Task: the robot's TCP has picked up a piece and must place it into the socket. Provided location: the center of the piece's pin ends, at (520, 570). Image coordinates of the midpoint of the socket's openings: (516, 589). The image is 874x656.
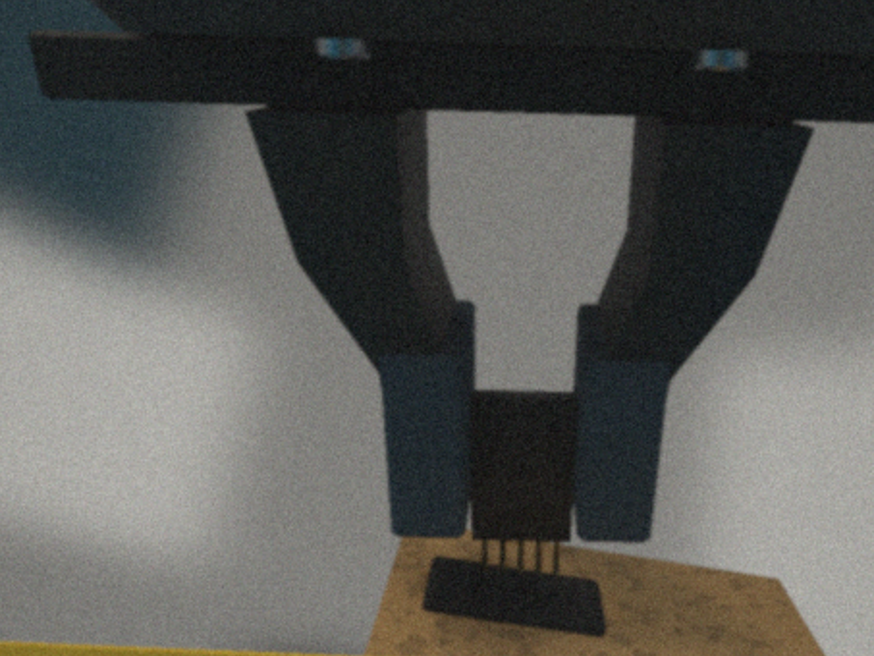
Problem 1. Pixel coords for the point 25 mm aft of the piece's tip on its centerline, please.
(524, 404)

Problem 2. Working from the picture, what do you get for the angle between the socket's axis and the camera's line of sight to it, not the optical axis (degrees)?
63°

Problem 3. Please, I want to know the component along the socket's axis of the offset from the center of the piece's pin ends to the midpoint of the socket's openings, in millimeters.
1.0 mm

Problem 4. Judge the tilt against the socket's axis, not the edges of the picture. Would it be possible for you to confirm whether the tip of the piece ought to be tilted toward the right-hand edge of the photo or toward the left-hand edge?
It ought to be tilted toward the left-hand edge.

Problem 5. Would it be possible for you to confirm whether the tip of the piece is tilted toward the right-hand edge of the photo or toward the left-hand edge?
It is tilted toward the right-hand edge.

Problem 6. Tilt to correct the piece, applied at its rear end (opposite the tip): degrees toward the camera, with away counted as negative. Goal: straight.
-6°

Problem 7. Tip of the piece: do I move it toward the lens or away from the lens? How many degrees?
Toward the lens, 6°

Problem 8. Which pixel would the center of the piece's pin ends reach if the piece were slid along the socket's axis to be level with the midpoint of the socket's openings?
(519, 576)

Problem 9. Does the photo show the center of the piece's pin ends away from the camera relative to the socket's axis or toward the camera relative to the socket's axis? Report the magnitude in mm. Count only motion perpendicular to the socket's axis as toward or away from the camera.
away, 4.0 mm
